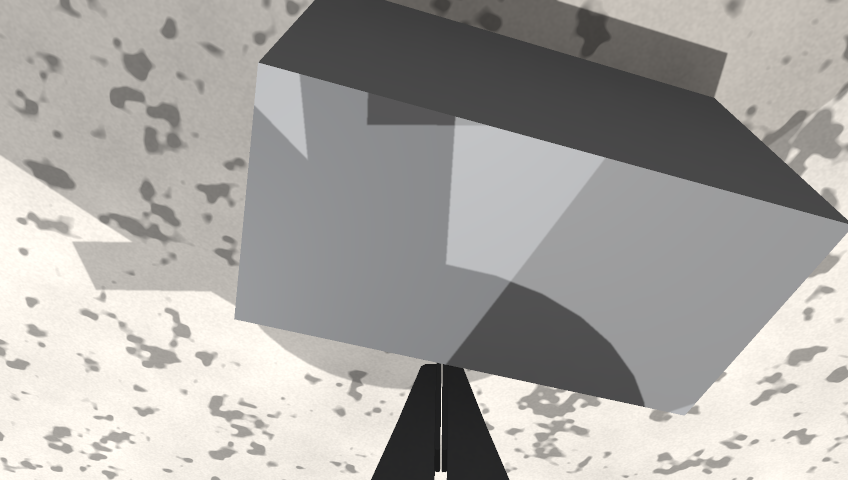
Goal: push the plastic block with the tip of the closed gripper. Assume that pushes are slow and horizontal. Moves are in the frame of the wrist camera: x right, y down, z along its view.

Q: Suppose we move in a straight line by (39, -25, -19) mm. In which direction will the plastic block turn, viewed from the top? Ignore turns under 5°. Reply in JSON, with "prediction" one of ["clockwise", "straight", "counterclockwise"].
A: {"prediction": "counterclockwise"}

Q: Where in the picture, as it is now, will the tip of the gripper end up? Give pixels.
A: (698, 244)

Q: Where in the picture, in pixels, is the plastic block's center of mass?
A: (503, 195)

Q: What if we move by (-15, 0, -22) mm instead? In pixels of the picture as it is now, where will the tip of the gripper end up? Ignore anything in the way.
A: (344, 410)

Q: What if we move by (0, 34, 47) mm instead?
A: (436, 455)
